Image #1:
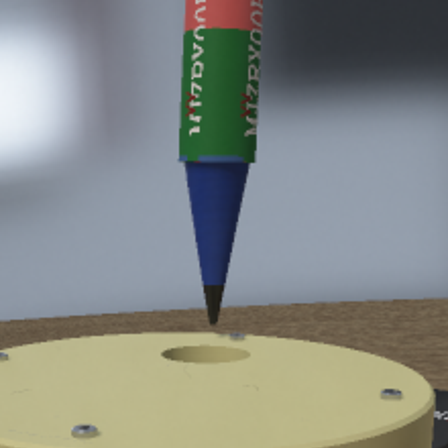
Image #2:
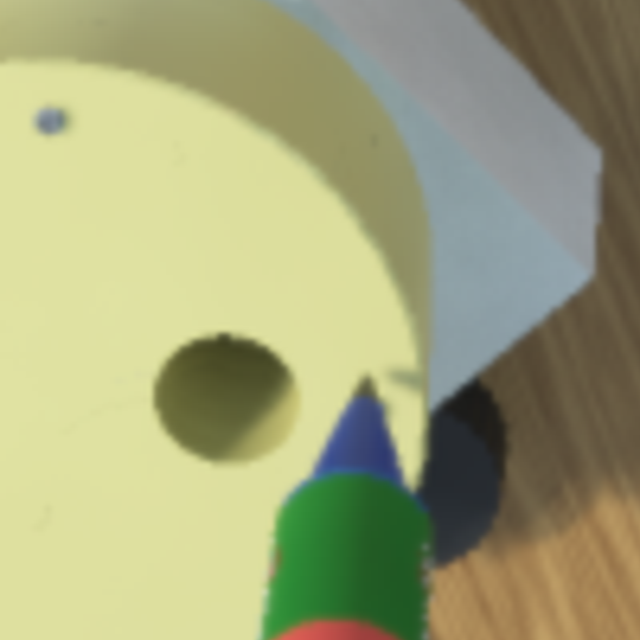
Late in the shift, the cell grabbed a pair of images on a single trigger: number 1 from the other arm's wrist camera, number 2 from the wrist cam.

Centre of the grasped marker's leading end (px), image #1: [213, 324]
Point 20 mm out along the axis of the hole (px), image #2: [210, 473]
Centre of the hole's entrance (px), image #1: [205, 354]
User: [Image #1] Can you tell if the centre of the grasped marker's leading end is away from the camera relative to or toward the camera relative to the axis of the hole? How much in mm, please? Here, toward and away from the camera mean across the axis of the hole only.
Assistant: Away, 20 mm
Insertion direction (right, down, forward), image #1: [-0.05, 0.96, 0.26]
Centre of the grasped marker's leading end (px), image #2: [367, 380]
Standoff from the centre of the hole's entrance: 3 mm
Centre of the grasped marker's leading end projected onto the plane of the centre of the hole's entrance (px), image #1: [213, 338]
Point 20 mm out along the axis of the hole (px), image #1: [207, 264]
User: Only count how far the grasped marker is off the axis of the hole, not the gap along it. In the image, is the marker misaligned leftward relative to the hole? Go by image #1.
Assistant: No
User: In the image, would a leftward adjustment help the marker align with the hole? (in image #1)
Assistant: Yes
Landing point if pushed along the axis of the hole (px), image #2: [368, 369]
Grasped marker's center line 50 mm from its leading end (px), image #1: [218, 117]
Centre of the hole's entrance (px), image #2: [226, 400]
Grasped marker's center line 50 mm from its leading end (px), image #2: [348, 586]
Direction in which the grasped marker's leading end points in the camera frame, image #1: [-0.05, 0.96, 0.26]
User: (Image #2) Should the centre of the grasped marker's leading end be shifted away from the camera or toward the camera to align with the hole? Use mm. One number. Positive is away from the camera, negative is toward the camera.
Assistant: 8
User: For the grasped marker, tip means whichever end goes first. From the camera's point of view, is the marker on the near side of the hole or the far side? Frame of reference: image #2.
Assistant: The near side.
